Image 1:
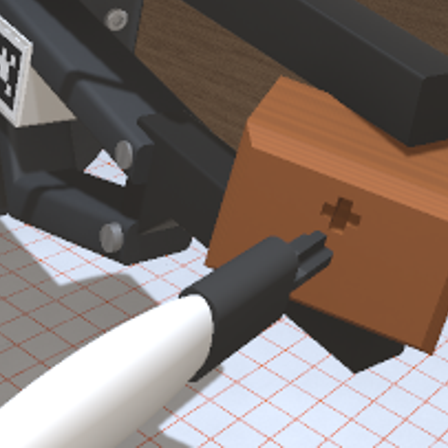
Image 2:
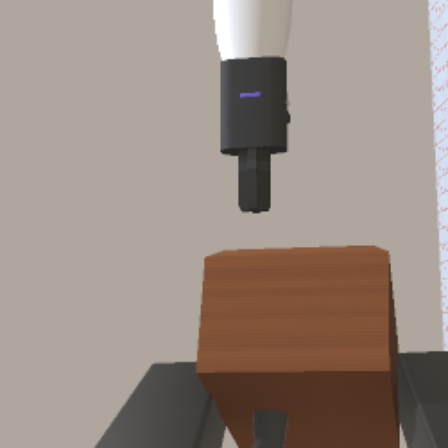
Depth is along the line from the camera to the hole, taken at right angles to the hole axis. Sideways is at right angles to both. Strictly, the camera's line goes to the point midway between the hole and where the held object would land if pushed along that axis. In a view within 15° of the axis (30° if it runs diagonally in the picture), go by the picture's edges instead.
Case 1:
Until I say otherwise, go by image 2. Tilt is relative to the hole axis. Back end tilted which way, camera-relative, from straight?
Toward the camera.

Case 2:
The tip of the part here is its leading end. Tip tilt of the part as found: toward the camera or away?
As found, the tip is tilted 20° away from the camera.

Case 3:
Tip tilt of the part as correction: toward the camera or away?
As correction, the tip should be tilted 20° toward the camera.

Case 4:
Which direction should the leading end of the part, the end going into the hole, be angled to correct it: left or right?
left

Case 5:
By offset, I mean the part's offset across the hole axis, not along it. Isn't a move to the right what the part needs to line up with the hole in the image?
Yes
